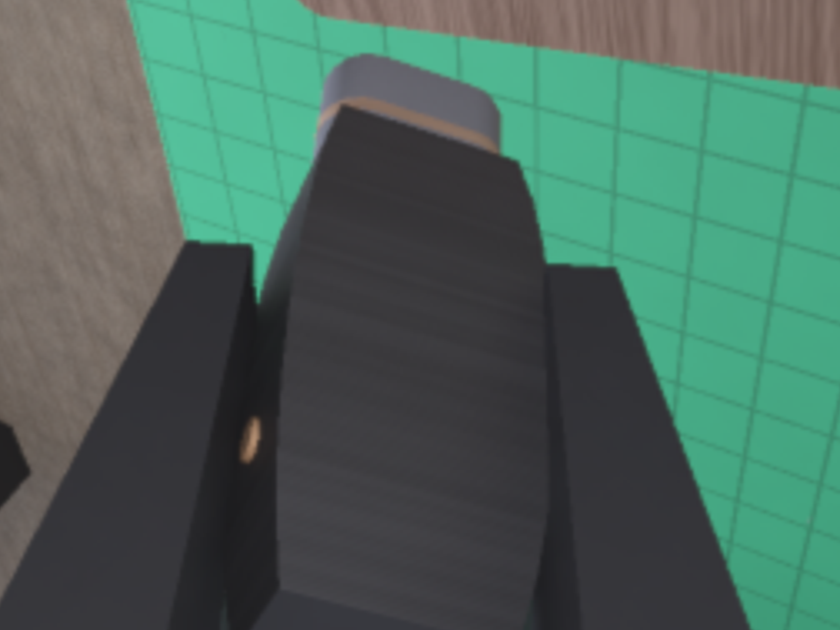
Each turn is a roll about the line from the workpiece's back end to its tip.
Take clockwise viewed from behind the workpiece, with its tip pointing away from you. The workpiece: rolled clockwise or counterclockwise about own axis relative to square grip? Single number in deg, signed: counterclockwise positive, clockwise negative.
-19
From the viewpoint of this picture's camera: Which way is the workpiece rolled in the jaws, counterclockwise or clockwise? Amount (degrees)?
19° clockwise
